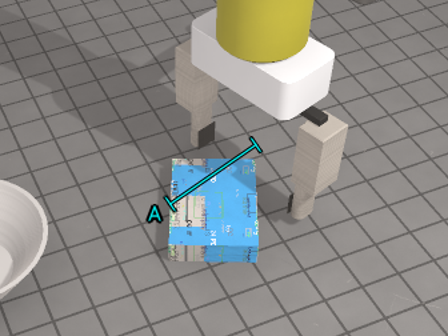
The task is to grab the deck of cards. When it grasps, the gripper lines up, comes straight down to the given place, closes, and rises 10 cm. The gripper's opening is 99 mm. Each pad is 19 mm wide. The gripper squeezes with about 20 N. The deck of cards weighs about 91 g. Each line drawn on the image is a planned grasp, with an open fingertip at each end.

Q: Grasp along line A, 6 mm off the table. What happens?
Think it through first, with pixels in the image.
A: Open fingertips: (170, 203) and (255, 144)
Way in: a finger hits the deck of cards at (171, 193).
Answer: A finger hits the deck of cards on the way in.
